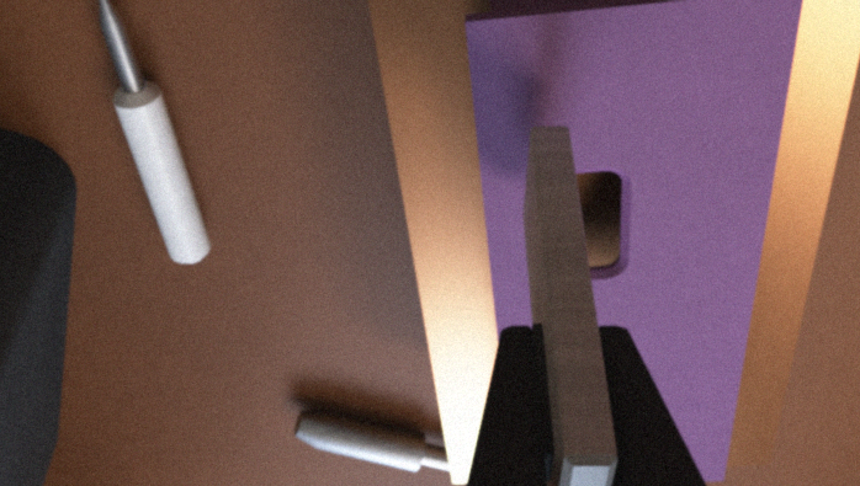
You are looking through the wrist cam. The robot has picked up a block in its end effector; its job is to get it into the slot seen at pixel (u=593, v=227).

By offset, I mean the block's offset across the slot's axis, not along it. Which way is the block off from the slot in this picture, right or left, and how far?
Left, 6.0 mm

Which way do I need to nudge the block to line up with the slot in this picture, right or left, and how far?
Right, 6.0 mm

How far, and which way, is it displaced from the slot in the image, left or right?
6.0 mm left

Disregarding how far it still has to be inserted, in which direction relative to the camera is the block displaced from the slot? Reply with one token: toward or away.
toward

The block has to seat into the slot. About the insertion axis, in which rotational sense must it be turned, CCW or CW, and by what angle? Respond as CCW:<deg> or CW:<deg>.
CCW:6.3
